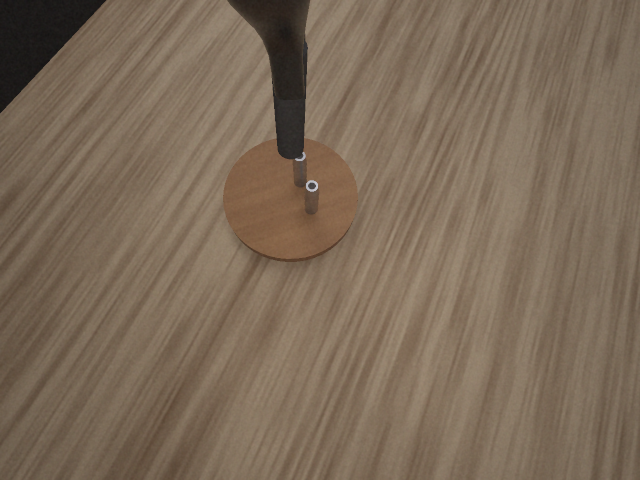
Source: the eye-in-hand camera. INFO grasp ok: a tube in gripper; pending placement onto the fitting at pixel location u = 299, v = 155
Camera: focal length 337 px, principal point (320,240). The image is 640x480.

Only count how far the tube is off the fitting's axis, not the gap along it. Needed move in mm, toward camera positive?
-5 mm
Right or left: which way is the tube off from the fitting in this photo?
It's off to the left.
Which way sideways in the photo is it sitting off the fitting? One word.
left
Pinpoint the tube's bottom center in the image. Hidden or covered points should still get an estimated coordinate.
(290,148)
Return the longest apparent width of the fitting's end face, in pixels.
12
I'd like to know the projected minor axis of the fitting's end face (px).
10
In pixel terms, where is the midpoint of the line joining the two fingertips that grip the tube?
(291,72)
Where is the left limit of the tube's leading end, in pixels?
(277,148)
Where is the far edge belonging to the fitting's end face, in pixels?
(299,150)
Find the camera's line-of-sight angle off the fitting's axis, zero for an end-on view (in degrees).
32
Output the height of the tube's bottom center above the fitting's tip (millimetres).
15
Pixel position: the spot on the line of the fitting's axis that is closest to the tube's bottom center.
(298,138)
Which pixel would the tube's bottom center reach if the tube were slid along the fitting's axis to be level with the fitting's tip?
(291,164)
